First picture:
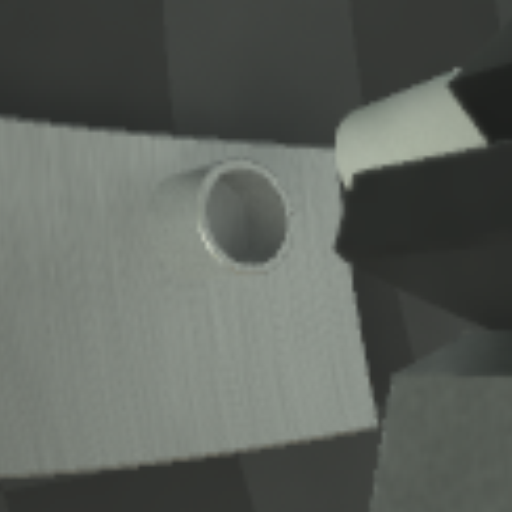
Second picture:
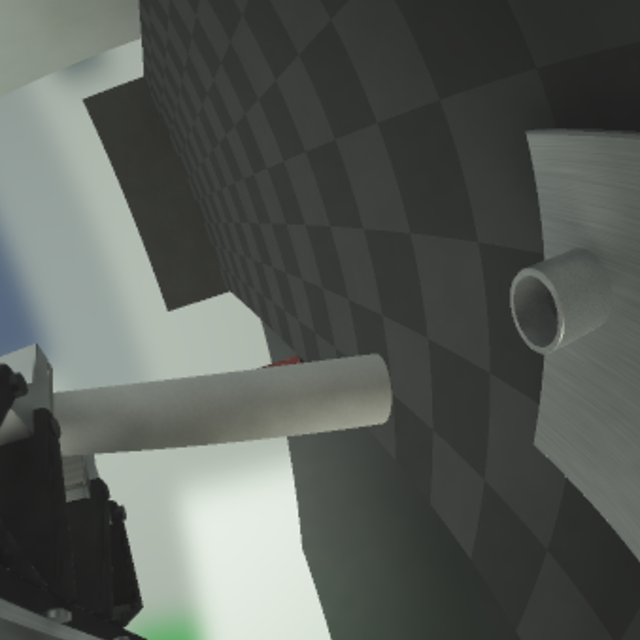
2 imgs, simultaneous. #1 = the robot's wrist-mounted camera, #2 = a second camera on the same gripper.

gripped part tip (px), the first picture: (375, 162)
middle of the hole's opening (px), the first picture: (247, 216)
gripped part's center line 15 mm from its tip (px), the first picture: (443, 138)
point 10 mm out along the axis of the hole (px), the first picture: (271, 211)
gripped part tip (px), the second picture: (378, 388)
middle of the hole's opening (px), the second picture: (535, 311)
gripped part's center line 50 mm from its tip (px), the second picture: (180, 412)
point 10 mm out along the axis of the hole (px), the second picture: (512, 321)
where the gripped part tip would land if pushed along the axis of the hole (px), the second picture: (527, 327)
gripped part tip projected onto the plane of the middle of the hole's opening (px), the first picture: (221, 198)
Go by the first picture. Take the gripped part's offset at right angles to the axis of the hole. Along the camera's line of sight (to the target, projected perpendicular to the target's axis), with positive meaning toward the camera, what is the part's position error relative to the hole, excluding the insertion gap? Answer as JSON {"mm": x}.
{"mm": 4.9}
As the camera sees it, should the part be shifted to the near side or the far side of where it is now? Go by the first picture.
the far side
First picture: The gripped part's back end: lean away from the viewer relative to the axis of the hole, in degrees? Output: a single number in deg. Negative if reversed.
+9
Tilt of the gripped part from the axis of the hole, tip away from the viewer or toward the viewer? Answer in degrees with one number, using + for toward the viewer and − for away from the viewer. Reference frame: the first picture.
+9
